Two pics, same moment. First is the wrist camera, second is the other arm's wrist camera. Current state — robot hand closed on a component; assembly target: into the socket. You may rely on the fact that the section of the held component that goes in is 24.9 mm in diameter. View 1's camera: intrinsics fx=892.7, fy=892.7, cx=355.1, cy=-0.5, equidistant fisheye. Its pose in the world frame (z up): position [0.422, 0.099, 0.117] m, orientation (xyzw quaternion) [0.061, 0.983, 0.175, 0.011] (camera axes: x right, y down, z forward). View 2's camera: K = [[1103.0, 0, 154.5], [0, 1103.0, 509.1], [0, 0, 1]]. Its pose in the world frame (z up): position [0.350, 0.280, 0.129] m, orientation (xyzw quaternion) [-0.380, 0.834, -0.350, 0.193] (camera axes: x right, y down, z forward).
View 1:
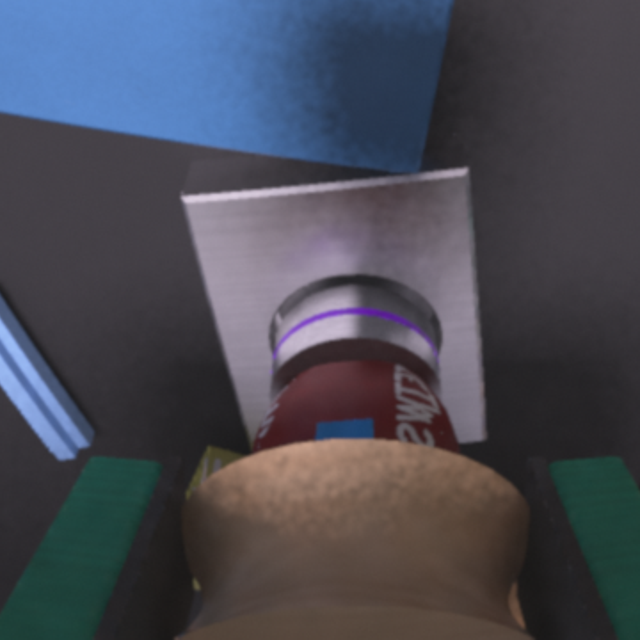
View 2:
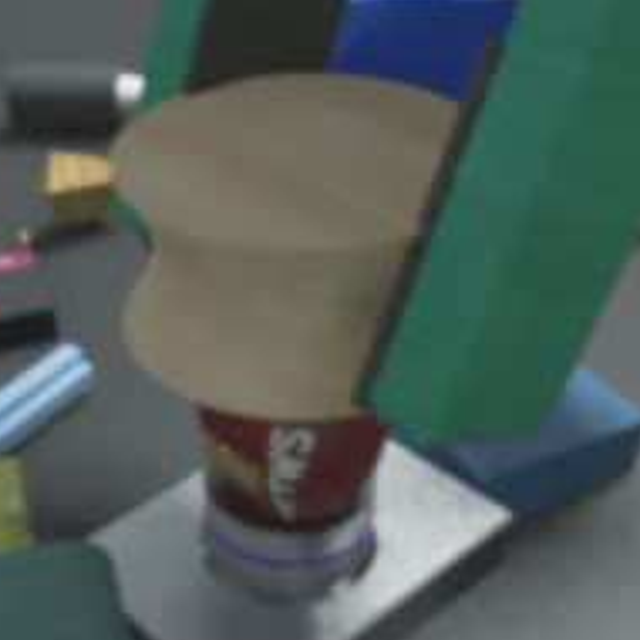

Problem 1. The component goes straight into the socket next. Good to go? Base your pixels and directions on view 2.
Yes. It's lined up and straight, so guide it straight in.
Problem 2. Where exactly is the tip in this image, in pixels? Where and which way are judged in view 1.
(355,342)
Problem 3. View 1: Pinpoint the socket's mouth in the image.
(355,340)
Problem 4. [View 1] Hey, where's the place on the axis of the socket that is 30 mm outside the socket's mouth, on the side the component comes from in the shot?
(355,488)
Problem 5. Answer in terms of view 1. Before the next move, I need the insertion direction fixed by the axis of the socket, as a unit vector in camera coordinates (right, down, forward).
[0.00, -0.34, 0.94]
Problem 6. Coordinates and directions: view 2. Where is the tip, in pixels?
(287,537)
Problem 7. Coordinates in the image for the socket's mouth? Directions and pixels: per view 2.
(287,539)
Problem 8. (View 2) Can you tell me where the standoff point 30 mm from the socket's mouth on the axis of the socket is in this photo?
(293,378)
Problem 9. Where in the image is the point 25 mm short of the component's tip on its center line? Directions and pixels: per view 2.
(292,405)
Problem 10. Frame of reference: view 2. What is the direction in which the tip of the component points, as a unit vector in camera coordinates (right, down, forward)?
[0.06, 0.73, 0.68]
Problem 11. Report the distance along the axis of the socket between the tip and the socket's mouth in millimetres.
0.5 mm
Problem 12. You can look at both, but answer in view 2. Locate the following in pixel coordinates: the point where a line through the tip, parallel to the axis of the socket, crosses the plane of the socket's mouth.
(287,539)
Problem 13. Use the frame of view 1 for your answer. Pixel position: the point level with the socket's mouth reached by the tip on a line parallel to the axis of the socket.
(355,340)
